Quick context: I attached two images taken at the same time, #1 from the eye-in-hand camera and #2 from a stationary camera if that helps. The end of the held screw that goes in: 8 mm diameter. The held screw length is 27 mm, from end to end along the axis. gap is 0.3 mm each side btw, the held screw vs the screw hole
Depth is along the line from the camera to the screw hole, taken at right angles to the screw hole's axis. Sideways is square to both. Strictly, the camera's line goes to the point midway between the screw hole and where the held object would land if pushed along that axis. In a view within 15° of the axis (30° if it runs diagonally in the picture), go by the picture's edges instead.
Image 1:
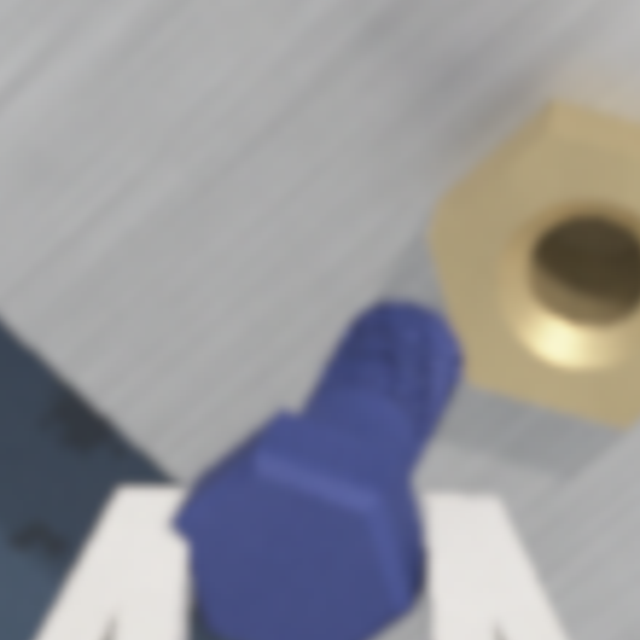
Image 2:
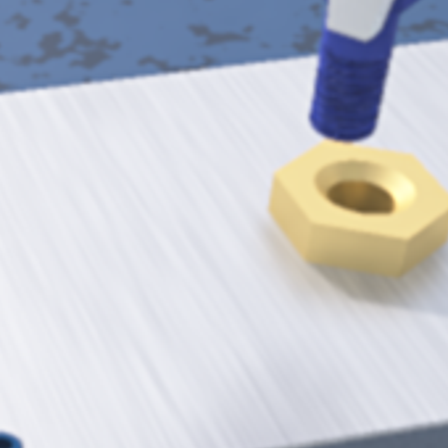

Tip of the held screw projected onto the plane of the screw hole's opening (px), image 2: (323, 225)
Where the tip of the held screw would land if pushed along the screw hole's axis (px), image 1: (428, 255)
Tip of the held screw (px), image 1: (404, 352)
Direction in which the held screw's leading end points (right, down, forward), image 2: [0.07, 0.76, 0.65]

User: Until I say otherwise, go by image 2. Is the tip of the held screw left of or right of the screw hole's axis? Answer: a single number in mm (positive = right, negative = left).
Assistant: -3.9

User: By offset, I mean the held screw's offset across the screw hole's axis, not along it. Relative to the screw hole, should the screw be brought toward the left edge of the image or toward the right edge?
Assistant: It should be brought toward the right edge.

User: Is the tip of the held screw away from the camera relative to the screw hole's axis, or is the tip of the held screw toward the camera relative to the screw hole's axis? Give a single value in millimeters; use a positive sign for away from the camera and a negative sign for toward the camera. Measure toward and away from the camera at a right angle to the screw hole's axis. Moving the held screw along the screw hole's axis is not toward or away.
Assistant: -10.1

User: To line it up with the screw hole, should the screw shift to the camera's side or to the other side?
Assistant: the other side
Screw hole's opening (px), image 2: (364, 186)

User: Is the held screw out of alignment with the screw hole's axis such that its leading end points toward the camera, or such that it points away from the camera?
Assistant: Away

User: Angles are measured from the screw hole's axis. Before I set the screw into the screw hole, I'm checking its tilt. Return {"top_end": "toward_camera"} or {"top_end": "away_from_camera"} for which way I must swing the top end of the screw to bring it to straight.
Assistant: {"top_end": "away_from_camera"}
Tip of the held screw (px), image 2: (342, 123)
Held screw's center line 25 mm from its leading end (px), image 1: (295, 558)
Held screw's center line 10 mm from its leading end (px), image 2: (354, 55)
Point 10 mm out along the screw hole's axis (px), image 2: (377, 120)
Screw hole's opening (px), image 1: (588, 284)
